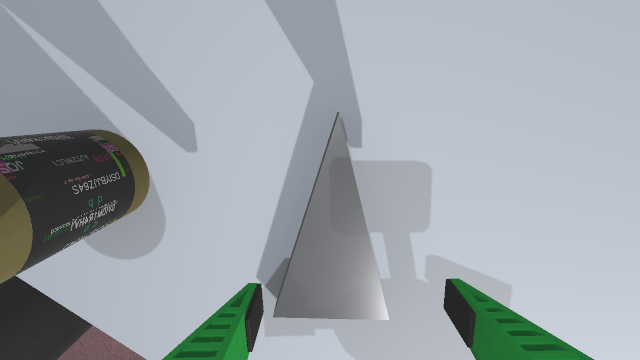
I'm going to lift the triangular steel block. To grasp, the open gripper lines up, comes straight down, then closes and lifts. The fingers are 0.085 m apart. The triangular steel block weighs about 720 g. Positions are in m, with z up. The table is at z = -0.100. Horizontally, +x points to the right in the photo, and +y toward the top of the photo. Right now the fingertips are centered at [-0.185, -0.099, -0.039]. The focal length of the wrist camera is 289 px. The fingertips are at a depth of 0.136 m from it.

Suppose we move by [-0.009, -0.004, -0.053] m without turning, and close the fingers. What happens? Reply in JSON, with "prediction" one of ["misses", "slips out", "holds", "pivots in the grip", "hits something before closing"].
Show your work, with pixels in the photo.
Open fingertips: [264, 251] and [395, 248]
Their height above the table: 0.008 m
Way in: clear.
The fingers overlap it by 0.011 m from their tips.
Width at the pads: 0.054 m
Once gripped, the pads press on it about 15° from head-on.
Weight: about 720 g
Center of mass: [332, 250], 0.001 m horizontally from the middle of where it's gripped
The pads can hold that.
Answer: {"prediction": "holds"}

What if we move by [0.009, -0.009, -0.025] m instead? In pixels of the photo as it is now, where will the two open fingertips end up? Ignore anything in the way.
[289, 282] and [440, 279]

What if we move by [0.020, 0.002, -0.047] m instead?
[309, 246] and [445, 243]

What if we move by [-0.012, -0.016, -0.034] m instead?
[255, 284] and [398, 281]

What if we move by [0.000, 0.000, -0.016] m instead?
[268, 277] and [431, 274]
